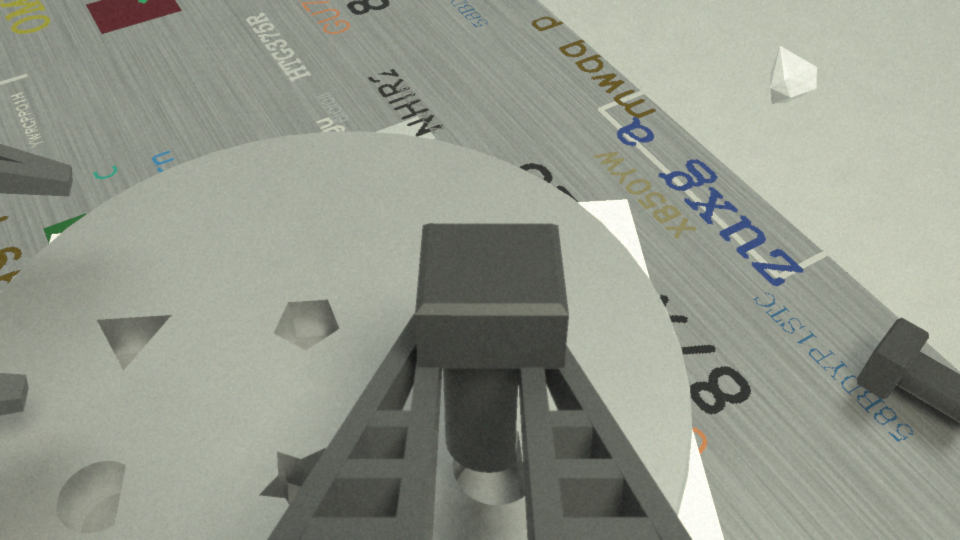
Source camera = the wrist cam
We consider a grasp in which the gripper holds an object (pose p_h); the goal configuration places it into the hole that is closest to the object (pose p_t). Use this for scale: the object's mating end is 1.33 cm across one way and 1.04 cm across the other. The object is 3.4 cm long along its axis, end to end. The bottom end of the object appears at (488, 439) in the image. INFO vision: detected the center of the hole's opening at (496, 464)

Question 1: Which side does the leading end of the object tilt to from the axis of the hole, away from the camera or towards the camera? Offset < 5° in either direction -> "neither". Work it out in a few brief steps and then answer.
Leading end at (488, 439)
30 mm back along its center line: (490, 287)
If it were straight, that would be at (492, 319)
The difference has a component of 34.3 px away from the camera
At about 6.1 px/mm, that's 34.3 / 6.1 = 5.6 mm
Its back end leans asin(5.6 / 30) = 11° that way, so its leading end points towards the camera
=> towards
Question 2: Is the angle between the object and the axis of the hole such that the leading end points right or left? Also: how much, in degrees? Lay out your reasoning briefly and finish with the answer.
Leading end at (488, 439)
30 mm back along its center line: (490, 287)
If it were straight, that would be at (492, 319)
The difference has a component of 3.2 px left
At about 7.77 px/mm, that's 3.2 / 7.77 = 0.4 mm
Its back end leans asin(0.4 / 30) = 1° that way, so its leading end points right
=> right, 1°
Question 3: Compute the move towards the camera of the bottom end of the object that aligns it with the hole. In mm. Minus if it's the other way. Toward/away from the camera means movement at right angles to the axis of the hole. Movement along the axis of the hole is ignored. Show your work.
Leading end at (488, 439), hole at (496, 464)
Gap along the axis ≈ 11.0 mm
Pushed straight in, it lands at (487, 473)
Its miss has a component of 9.3 px towards the camera
Scale that way ≈ 5.58 px/mm
Offset = 9.3 / 5.58 = 1.7 mm
=> -1.7
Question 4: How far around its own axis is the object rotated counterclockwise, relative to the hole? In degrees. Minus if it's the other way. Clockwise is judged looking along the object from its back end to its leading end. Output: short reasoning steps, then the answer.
Across its leading end, its midline runs from (454, 438) to (522, 439)
Matched to the hole, that would run from (454, 441) to (522, 436)
So it's rolled about 5° clockwise
=> -5
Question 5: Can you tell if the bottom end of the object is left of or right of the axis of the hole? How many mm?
left, 1.4 mm
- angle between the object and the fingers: 80°
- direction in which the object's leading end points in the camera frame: [0.00, 0.78, 0.62]
